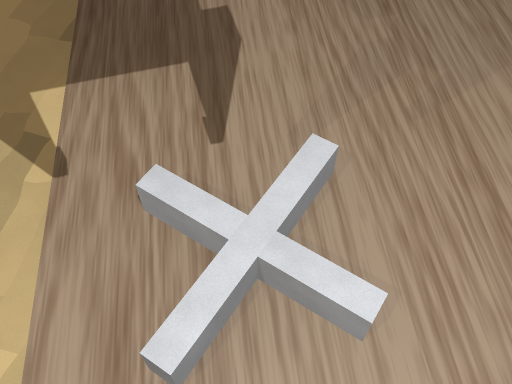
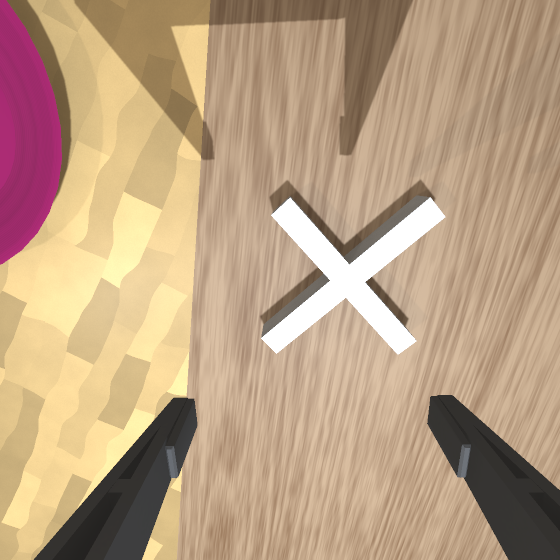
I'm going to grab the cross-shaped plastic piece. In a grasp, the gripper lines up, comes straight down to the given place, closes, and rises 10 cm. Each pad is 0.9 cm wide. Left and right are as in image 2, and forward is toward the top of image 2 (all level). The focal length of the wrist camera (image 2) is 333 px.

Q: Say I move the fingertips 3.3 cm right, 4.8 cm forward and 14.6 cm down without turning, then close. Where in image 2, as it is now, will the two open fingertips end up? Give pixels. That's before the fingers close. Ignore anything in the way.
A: (303, 196) and (398, 193)

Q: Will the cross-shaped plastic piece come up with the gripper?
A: No.
